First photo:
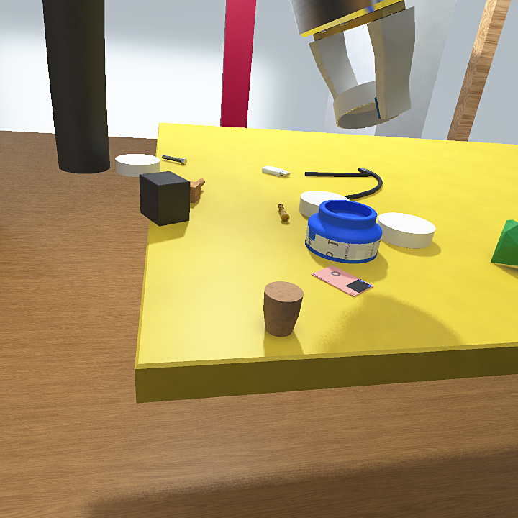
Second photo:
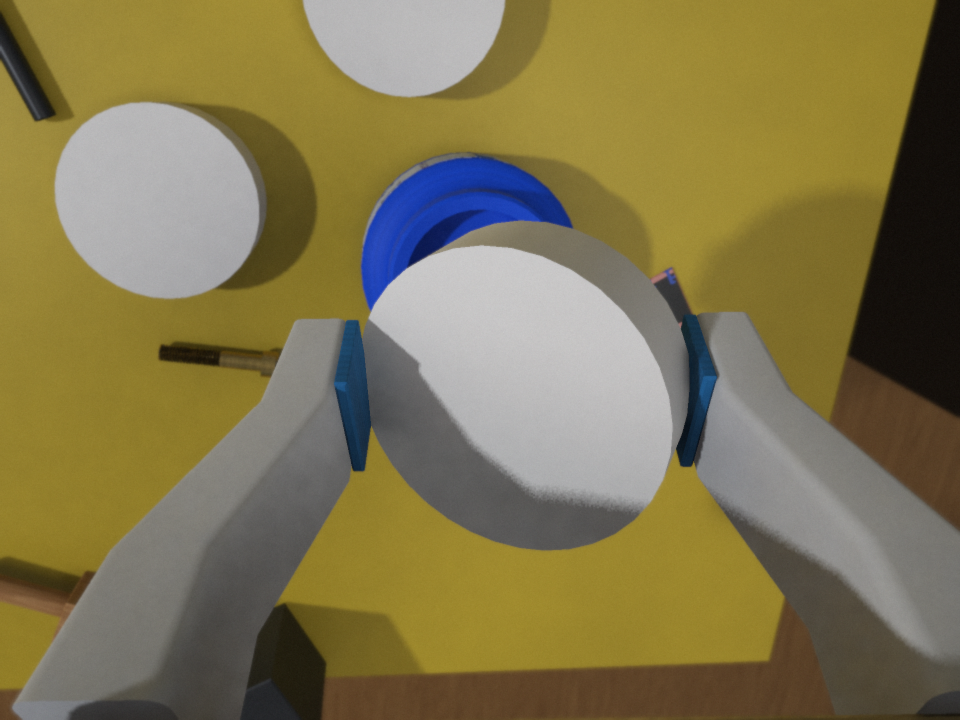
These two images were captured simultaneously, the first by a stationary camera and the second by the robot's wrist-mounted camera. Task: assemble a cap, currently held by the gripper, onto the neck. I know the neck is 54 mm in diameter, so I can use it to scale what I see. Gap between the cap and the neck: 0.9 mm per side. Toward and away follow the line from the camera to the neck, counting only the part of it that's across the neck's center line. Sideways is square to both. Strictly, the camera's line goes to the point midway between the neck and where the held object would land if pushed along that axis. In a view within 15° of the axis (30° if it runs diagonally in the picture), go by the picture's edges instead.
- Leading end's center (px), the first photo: (370, 116)
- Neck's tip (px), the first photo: (348, 208)
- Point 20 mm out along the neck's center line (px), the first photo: (352, 188)
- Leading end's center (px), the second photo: (536, 370)
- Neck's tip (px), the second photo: (479, 284)
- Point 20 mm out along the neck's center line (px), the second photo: (488, 301)
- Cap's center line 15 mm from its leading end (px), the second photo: (505, 405)
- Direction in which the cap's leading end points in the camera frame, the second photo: [0.42, -0.40, 0.82]
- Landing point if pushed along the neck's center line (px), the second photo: (479, 271)
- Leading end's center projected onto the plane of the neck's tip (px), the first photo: (351, 208)
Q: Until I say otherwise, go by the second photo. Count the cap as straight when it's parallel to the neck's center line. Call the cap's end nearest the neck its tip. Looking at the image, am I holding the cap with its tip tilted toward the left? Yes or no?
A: No
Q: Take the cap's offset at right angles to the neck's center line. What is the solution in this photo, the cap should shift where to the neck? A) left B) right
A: A
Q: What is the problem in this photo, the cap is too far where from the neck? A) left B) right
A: B
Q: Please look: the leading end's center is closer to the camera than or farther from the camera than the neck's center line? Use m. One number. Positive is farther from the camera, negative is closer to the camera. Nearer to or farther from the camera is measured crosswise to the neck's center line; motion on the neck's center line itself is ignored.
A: -0.0032
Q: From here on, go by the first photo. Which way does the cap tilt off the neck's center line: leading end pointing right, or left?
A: Right
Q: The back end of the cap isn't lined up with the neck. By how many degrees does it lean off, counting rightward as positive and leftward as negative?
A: -20°
